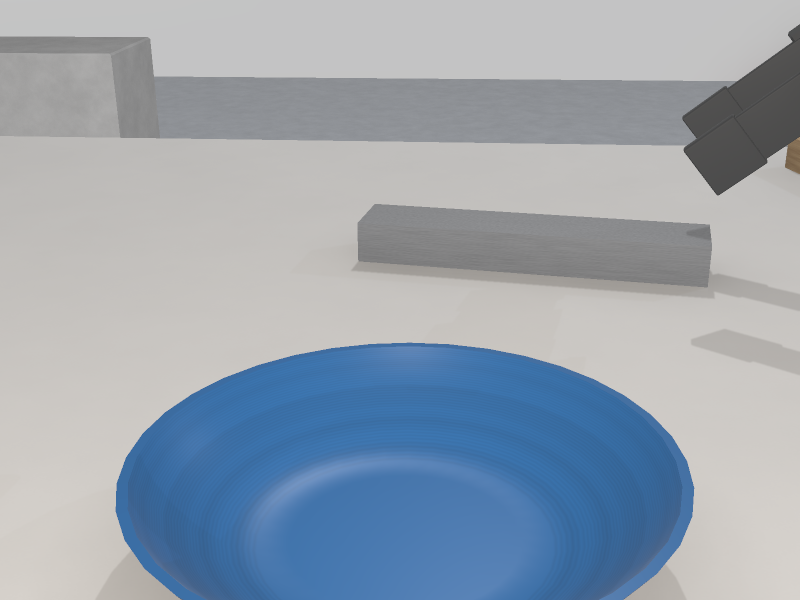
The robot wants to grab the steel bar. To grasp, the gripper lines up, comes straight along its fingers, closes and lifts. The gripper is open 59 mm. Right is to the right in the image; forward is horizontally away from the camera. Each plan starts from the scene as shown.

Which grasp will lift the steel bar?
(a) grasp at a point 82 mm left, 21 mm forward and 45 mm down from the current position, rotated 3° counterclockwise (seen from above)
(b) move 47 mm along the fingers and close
(a)
